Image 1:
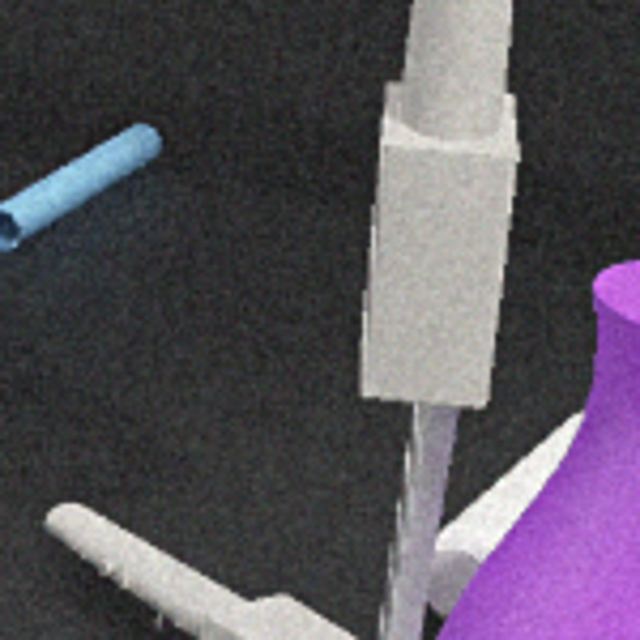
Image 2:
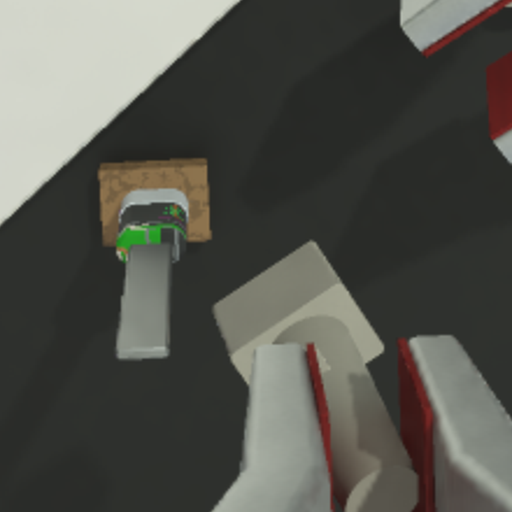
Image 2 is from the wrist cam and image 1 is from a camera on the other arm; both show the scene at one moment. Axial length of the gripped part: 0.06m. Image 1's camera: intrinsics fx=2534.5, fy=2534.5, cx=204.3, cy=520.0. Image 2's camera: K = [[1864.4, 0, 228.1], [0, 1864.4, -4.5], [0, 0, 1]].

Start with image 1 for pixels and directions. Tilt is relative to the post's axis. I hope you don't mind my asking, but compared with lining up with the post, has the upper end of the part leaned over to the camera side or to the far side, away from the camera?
Camera side
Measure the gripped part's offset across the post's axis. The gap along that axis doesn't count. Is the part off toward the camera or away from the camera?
toward the camera
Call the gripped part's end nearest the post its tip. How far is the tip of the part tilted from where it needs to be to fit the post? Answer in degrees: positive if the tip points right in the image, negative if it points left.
+2.7°
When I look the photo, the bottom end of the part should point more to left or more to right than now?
left
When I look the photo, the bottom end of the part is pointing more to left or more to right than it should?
right
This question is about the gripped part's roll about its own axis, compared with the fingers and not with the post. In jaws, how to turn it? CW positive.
+30.2°
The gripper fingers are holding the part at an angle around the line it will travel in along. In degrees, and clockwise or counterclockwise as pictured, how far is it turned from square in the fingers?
30.2 degrees, counterclockwise
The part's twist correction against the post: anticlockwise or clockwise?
The twist correction is clockwise.
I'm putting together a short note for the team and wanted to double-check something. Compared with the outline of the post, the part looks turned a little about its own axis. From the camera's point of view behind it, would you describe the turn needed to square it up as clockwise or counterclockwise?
Clockwise
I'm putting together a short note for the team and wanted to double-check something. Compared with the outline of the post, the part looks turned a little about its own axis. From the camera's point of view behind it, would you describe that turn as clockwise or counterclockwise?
Counterclockwise
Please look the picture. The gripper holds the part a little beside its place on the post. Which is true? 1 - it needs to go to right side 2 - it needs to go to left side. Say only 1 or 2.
1
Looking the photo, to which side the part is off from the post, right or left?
Left
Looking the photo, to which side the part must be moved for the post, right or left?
Right
